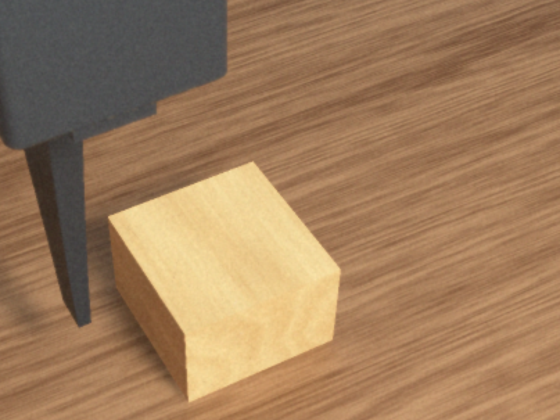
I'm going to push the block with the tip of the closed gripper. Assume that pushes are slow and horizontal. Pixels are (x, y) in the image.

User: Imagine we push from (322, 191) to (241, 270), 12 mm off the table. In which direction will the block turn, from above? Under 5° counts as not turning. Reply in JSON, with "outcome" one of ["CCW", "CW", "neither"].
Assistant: {"outcome": "neither"}
